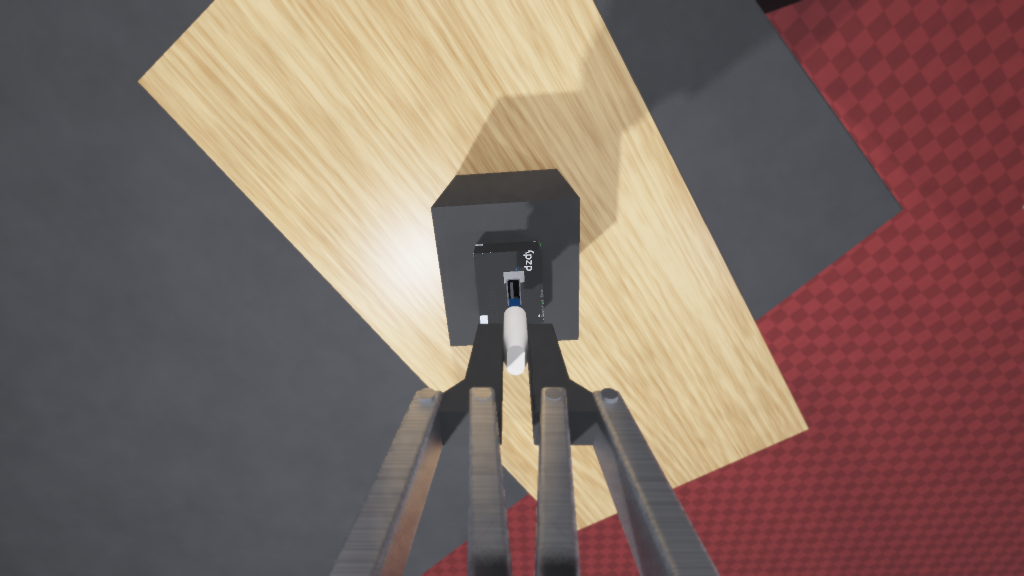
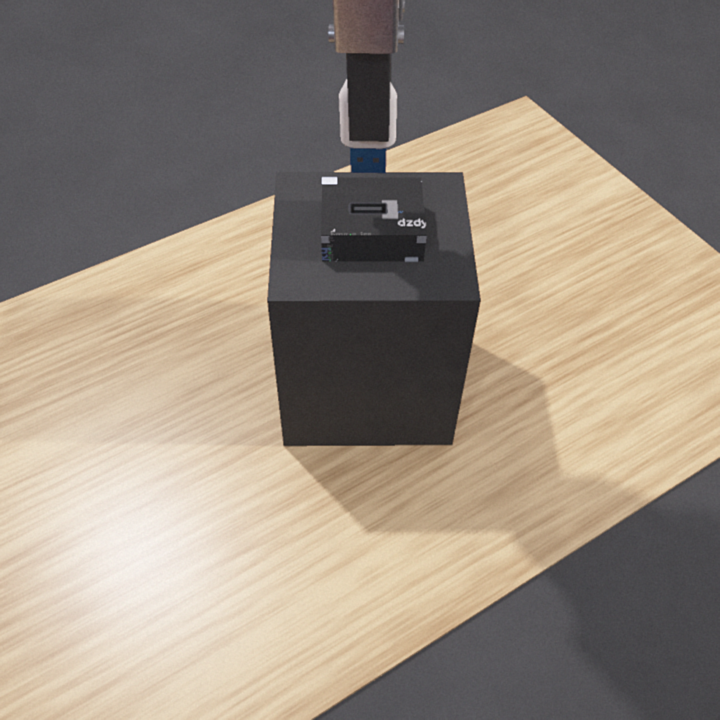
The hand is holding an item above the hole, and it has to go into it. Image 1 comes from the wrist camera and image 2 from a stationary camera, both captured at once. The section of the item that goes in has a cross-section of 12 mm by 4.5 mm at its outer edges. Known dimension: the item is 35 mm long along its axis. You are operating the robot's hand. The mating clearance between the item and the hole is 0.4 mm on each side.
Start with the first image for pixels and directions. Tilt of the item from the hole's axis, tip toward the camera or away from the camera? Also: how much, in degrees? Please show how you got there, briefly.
Tip at (514, 310)
30 mm back along its center line: (515, 351)
If it were straight, that would be at (515, 349)
The difference has a component of 2.0 px away from the camera
At about 2.4 px/mm, that's 2.0 / 2.4 = 0.8 mm
Its rear end leans asin(0.8 / 30) = 2° that way, so its tip points toward the camera
Answer: Toward, 2°

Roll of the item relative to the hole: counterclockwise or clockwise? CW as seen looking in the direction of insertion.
Clockwise

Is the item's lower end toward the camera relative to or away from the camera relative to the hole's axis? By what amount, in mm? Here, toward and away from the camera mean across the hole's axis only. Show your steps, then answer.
The first image: tip at (514, 310), hole at (513, 292)
The second image: tip at (368, 169), hole at (368, 208)
Let g be the gap along the axis, d the offset away from the first image's camera, and s the offset to the right in the first image
s ≈ 0.0 mm
In the first image it looks 7.7 mm out along the axis: 0.42 g + 0.91 d = 7.7
In the second image it looks 13.1 mm out along the axis: 0.74 g - 0.01 d - 0.67 s = 13.1
Solving: g = 17.7 mm, d = 0.3 mm
Answer: Away, 0.3 mm
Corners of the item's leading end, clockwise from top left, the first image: (509, 298), (519, 298), (519, 323), (509, 323)
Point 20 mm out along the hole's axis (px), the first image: (514, 312)
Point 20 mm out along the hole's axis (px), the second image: (369, 163)
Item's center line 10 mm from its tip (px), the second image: (368, 145)
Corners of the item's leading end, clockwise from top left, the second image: (351, 164), (386, 165), (385, 173), (350, 173)
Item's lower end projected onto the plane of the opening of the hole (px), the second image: (367, 208)
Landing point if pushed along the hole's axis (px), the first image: (513, 293)
